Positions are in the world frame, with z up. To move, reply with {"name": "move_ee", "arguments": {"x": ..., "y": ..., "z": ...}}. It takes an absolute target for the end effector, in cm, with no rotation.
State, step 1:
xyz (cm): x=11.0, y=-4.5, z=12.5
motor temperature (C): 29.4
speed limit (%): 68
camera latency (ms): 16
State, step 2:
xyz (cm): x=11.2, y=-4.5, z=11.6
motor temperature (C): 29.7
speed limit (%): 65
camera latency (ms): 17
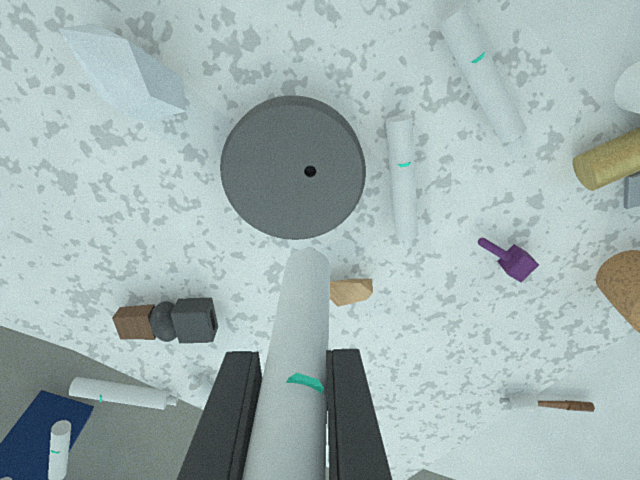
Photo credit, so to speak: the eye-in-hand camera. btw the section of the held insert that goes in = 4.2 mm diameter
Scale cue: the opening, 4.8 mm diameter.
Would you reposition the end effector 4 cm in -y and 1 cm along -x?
{"name": "move_ee", "arguments": {"x": 10.2, "y": -8.5, "z": 11.6}}
